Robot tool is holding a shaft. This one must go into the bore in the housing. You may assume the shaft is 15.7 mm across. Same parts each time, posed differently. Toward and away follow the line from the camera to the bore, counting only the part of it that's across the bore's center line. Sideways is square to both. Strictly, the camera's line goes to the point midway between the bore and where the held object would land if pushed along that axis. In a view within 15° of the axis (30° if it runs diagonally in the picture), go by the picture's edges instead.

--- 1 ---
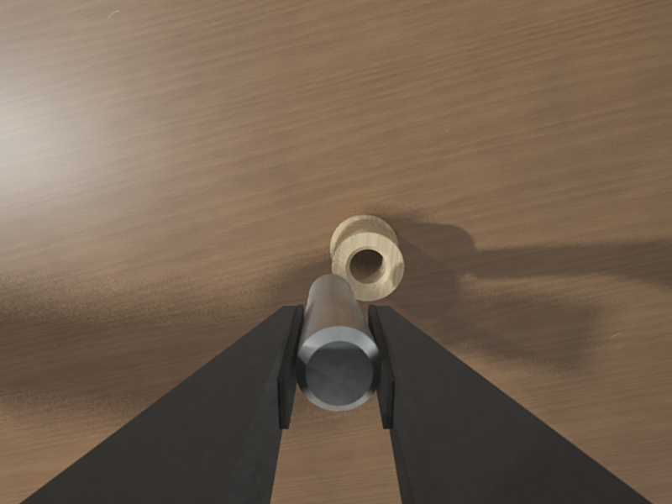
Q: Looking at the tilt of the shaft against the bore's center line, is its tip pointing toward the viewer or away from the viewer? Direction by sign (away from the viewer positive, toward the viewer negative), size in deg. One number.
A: +10
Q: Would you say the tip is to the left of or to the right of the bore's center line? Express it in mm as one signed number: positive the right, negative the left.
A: -15.3
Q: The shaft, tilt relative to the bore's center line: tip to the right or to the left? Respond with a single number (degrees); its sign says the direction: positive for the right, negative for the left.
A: -4
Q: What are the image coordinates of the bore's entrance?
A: [368, 267]
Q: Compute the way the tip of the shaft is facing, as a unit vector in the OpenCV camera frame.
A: [-0.04, -0.08, 1.00]

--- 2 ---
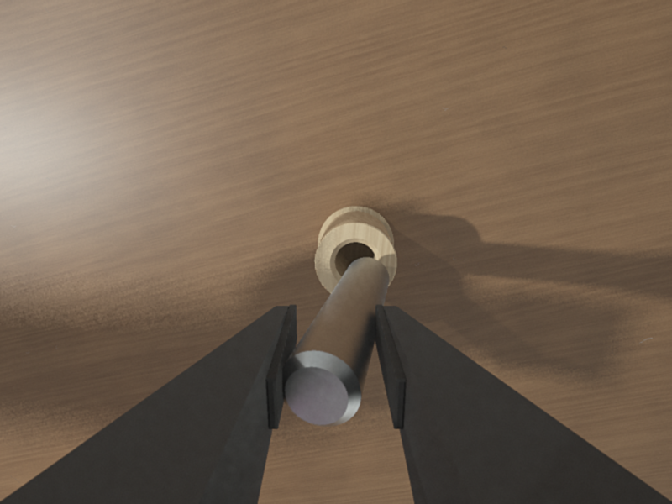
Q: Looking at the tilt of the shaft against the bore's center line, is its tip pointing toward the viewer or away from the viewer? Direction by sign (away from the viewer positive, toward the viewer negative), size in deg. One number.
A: +1
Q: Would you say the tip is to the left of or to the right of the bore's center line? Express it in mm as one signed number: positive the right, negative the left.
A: +4.3
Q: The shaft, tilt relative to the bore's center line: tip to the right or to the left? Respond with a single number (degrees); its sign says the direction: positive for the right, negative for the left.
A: +9
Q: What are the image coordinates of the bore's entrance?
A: [355, 263]
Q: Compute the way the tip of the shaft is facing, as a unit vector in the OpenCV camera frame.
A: [0.22, -0.24, 0.95]

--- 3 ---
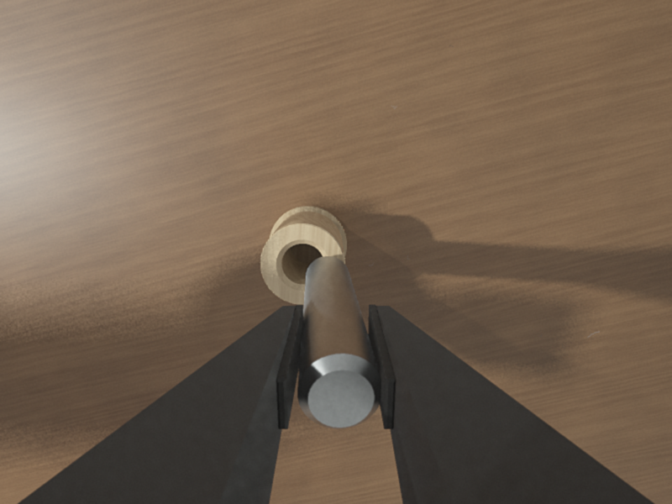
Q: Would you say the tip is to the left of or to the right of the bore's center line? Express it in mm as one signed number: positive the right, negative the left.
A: +9.5
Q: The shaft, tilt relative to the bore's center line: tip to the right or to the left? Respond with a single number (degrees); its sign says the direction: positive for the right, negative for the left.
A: -3
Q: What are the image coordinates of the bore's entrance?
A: [302, 265]
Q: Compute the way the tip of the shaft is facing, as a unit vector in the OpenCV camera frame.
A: [-0.06, -0.25, 0.97]

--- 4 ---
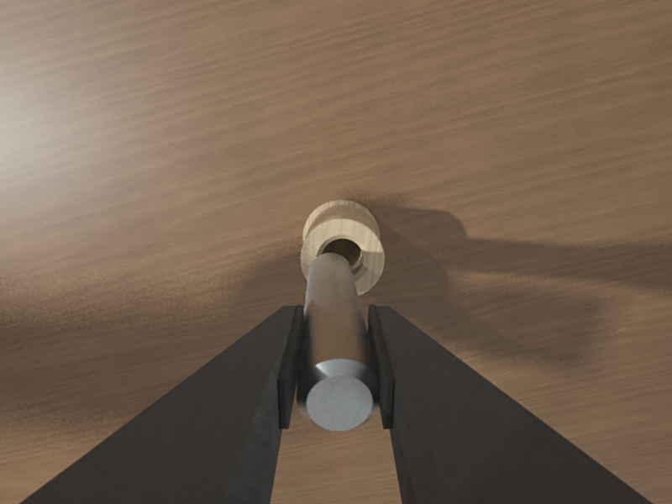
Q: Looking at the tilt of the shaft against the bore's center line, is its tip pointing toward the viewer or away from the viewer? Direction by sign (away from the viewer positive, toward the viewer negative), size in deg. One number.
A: 0
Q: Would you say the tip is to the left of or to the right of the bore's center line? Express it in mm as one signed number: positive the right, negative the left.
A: -4.6
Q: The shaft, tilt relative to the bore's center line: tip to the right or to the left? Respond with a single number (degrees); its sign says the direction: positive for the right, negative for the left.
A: -2
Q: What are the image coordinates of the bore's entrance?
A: [342, 260]
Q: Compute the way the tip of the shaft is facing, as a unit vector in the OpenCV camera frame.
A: [-0.04, -0.28, 0.96]

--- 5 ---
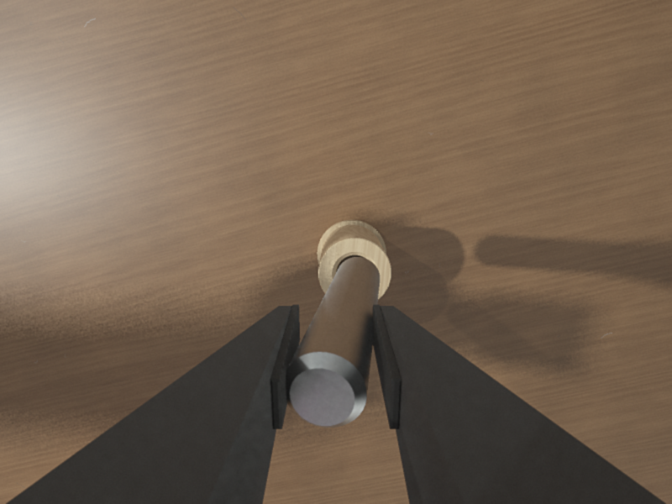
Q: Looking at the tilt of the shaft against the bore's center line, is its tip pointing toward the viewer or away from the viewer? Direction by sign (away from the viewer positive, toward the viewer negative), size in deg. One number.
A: +2
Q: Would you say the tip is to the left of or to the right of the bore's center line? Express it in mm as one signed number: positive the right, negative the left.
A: +1.3
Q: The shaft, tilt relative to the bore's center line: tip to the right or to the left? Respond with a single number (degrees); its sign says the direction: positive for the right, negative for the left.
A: +9
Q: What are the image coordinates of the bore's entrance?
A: [354, 274]
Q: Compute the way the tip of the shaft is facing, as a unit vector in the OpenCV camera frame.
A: [0.15, -0.24, 0.96]

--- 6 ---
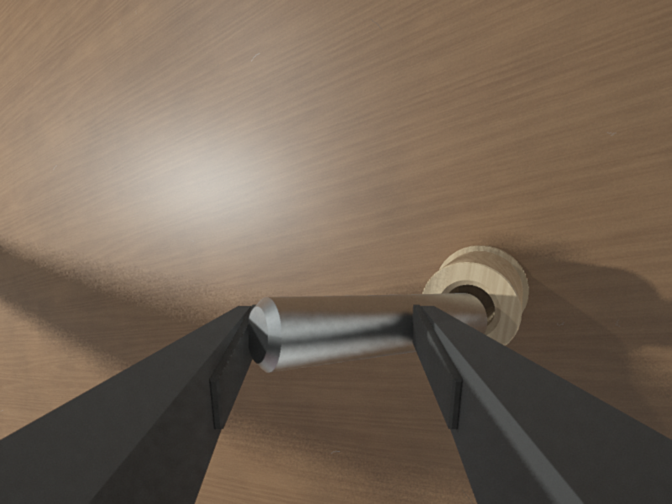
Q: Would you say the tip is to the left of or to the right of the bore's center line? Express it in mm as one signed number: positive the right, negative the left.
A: +1.5
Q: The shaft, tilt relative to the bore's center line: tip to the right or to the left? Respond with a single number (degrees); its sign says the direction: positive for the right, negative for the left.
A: +30
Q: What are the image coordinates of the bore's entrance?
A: [467, 309]
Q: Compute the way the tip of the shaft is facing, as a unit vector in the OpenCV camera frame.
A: [0.83, 0.05, 0.55]

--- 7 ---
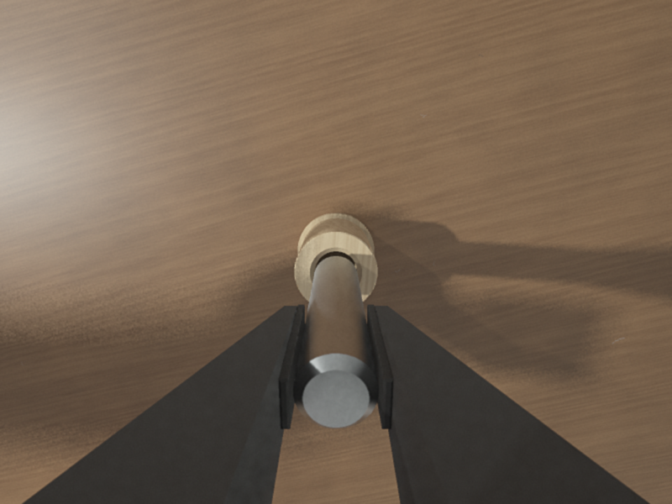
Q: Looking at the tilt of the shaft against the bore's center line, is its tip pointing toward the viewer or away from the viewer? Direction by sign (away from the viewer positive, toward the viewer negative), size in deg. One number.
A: 0
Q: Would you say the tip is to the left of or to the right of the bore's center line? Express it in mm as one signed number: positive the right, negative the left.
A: 0.0
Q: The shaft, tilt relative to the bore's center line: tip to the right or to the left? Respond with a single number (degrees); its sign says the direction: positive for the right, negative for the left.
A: 0
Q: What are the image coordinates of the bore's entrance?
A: [336, 273]
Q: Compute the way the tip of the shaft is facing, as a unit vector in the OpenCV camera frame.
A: [0.00, -0.25, 0.97]
